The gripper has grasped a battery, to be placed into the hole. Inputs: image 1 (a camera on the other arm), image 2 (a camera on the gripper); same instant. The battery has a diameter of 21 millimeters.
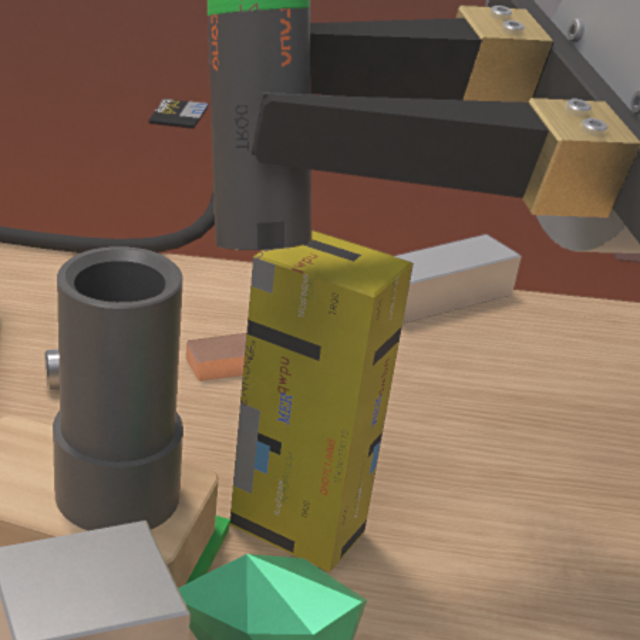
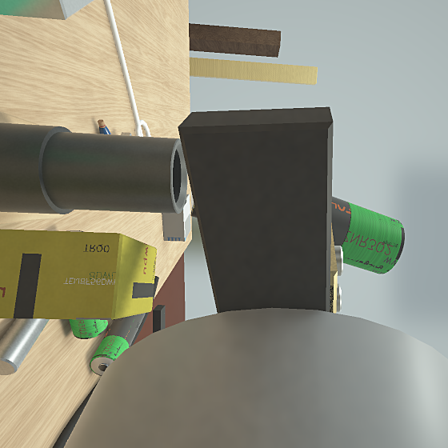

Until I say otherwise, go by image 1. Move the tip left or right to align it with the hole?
left
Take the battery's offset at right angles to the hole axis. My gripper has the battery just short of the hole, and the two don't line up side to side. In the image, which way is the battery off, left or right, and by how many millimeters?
Right, 32.0 mm
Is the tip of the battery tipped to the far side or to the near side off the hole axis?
near side
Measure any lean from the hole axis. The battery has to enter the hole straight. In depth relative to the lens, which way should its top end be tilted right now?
Toward the lens
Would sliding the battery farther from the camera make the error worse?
No
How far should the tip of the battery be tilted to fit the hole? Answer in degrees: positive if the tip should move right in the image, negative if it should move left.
-5.3°
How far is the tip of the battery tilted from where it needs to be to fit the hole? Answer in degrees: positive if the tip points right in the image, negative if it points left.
+5.3°
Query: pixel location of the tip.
[263, 243]
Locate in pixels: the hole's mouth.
[119, 275]
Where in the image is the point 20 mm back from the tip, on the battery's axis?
[261, 150]
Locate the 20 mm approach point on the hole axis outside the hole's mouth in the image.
[120, 195]
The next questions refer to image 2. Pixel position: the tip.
[200, 183]
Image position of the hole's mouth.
[180, 176]
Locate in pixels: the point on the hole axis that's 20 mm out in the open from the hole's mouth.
[231, 179]
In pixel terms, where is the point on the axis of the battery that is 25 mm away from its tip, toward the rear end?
[274, 208]
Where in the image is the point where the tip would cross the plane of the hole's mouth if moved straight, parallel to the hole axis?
[157, 181]
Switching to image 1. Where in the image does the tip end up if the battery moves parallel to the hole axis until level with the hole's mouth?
[258, 296]
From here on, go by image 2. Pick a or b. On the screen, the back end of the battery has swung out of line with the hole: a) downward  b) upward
a
